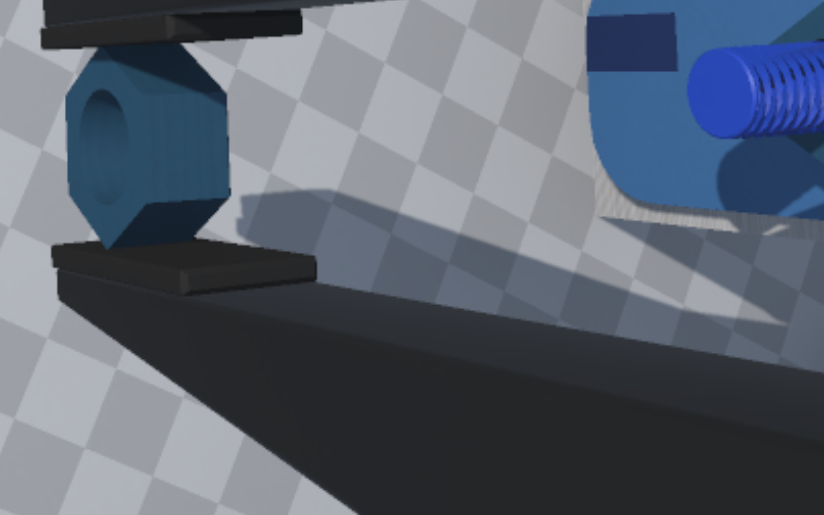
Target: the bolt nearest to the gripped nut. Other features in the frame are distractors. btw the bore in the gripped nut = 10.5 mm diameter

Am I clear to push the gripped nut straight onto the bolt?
No. Move the gripped nut 1.0 mm toward the top of the picture and 2.8 mm to the near side. Then slide it straight on.
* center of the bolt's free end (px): [718, 93]
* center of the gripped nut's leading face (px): [186, 142]
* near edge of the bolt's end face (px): [753, 91]
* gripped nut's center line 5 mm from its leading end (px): [138, 145]
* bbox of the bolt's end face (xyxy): [685, 49, 754, 139]
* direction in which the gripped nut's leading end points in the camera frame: [0.91, -0.01, 0.42]
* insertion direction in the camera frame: [0.91, -0.03, 0.40]
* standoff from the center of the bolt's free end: 62.3 mm
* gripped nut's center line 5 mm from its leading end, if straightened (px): [138, 146]
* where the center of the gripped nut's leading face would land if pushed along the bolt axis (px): [699, 104]
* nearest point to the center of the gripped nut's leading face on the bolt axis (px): [200, 130]
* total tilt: 1 deg
